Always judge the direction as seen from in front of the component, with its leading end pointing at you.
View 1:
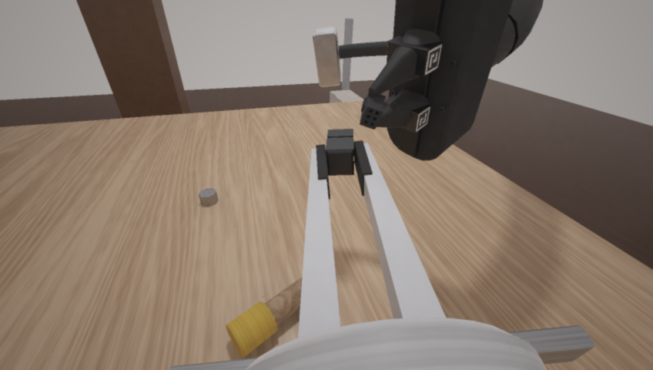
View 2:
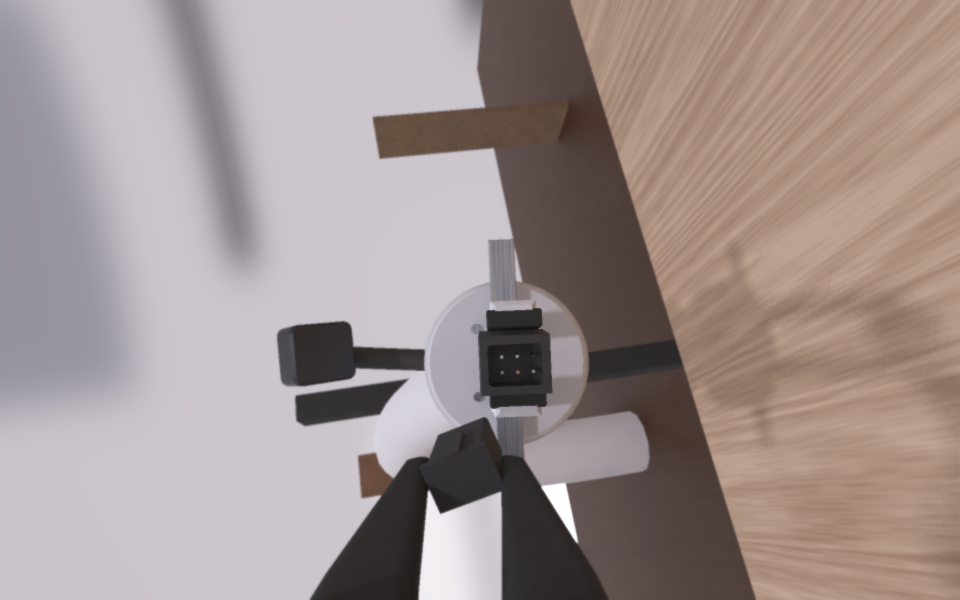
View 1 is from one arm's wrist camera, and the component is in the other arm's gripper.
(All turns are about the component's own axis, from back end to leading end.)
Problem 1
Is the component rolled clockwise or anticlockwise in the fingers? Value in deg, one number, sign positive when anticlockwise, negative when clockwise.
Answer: -20
